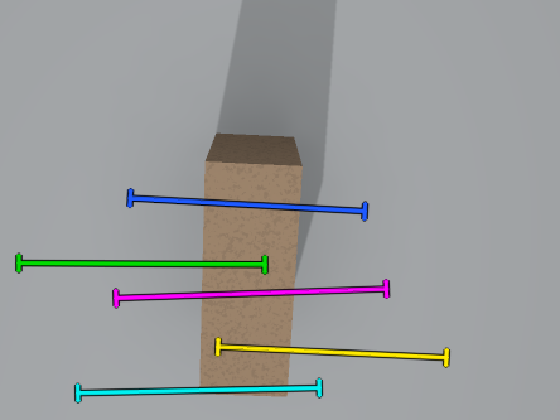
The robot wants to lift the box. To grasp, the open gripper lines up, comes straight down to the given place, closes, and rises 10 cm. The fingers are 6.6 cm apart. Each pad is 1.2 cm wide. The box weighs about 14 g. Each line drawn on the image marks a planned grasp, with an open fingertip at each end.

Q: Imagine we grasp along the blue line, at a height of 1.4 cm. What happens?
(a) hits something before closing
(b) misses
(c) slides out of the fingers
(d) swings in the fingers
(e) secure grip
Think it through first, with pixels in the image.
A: Open fingertips: [130, 198] and [364, 211]
Way in: clear.
The fingers overlap it by 2.7 cm from their tips.
Width at the pads: 2.2 cm
Once gripped, the pads press on it head-on.
Weight: about 14 g
Center of mass: [249, 257], 1.3 cm horizontally from the middle of where it's gripped
The pads can hold that.
Answer: e
